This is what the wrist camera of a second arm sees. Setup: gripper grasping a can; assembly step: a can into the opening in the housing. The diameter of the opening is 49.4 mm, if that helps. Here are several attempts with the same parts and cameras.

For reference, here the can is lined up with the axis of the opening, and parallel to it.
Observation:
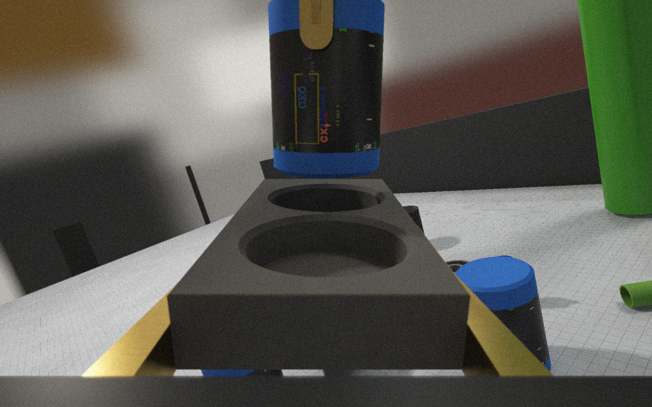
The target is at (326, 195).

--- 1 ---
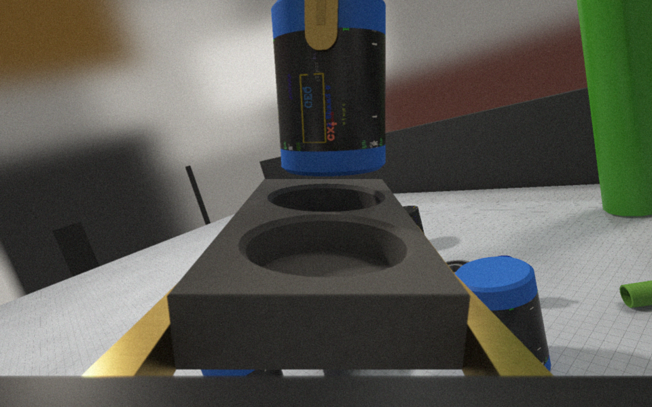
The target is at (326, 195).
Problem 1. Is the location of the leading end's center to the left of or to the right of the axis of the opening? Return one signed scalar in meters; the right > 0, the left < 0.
0.0032

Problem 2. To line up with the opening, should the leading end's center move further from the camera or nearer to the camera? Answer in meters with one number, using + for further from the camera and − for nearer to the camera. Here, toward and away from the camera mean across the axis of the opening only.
-0.0023

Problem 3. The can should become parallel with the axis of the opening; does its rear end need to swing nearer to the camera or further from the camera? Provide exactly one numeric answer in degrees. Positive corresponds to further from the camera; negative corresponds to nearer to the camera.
-1

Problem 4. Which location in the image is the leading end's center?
(333, 167)

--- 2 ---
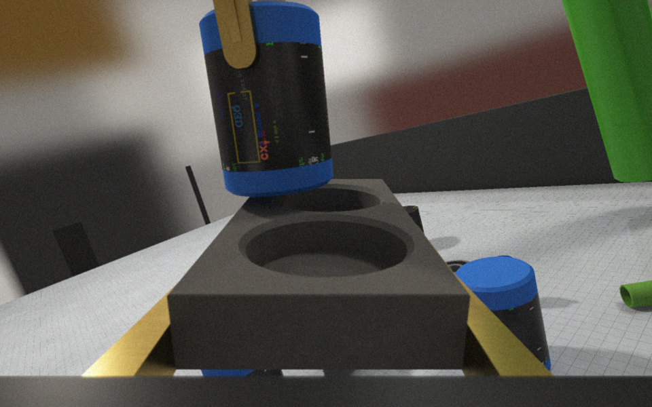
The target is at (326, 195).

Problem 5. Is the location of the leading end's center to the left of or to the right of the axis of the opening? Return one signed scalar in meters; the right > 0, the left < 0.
-0.0203

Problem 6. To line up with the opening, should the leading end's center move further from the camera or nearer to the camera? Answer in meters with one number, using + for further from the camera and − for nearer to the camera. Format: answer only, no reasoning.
0.0046

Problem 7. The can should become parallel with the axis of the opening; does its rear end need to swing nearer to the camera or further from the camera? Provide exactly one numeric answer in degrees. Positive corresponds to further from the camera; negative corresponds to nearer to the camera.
-1

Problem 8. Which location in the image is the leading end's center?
(280, 185)

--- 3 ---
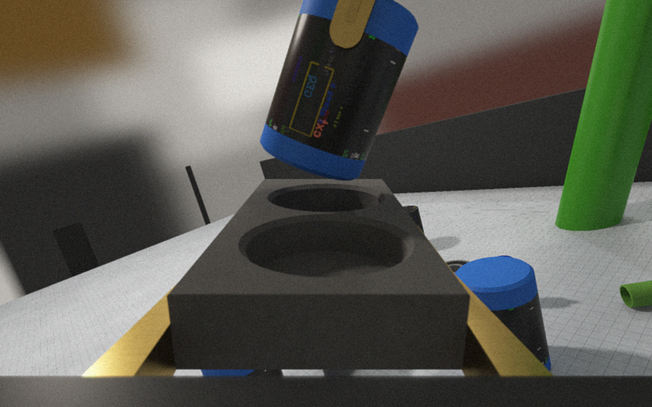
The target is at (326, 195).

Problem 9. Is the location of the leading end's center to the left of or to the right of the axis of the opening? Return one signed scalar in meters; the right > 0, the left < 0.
-0.0077

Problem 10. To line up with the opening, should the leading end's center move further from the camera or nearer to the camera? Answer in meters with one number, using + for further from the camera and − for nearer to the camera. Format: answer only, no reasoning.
-0.0007

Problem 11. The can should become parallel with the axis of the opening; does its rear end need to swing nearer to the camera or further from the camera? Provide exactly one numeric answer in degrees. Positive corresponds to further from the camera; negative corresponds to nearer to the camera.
3

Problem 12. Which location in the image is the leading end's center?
(309, 161)

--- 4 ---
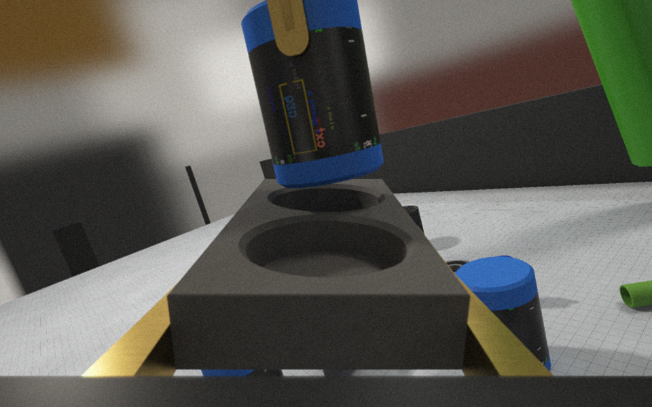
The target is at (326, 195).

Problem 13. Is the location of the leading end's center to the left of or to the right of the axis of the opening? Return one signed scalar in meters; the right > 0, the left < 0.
0.0021

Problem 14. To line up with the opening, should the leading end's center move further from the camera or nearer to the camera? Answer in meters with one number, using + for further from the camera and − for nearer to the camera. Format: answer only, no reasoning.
0.0054

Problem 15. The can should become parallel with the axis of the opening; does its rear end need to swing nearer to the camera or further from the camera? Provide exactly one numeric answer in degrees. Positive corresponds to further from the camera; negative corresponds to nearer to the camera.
-2

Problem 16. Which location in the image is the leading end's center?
(331, 175)

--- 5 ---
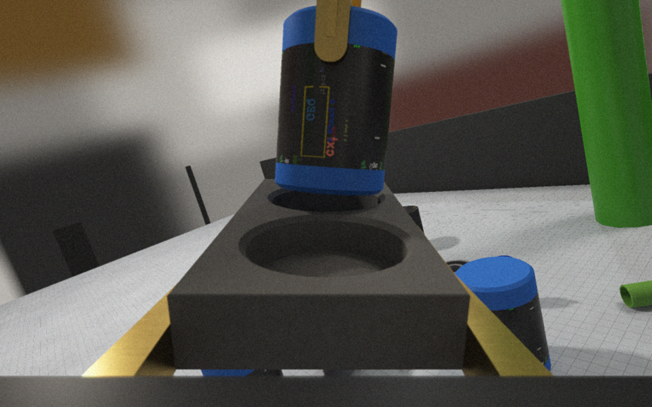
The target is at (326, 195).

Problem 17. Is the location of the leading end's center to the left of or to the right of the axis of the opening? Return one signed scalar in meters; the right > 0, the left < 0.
0.0011

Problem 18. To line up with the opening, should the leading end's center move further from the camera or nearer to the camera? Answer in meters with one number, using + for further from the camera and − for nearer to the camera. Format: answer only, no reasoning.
0.0076

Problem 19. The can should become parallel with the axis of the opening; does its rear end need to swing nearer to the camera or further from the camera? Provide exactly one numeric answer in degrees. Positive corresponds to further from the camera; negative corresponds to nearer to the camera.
-8

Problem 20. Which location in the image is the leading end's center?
(328, 189)

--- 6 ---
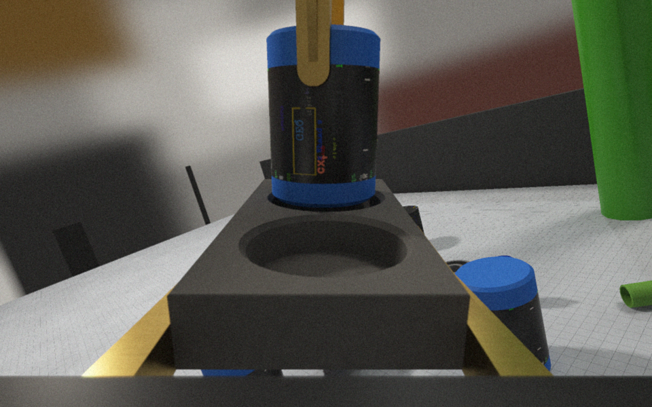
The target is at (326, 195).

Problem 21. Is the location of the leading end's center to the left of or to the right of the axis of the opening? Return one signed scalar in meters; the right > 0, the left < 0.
-0.0012

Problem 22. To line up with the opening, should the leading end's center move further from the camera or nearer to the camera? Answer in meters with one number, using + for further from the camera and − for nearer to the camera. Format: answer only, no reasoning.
-0.0002

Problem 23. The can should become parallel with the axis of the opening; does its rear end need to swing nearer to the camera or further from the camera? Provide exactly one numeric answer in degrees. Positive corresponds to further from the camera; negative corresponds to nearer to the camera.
0

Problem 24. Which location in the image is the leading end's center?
(323, 195)

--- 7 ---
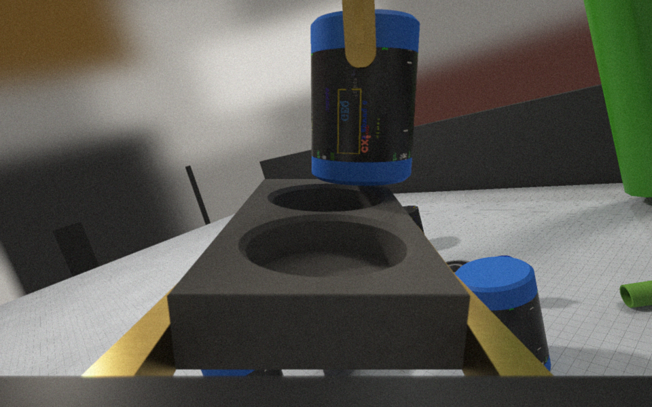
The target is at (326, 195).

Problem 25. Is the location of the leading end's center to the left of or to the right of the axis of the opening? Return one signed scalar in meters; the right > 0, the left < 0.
0.0159

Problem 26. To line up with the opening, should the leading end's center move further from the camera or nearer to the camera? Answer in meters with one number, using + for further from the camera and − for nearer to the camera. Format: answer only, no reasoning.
-0.0102

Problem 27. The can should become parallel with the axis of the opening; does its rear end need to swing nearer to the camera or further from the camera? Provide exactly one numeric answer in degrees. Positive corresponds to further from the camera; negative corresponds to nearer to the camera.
0

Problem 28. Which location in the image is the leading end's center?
(360, 176)
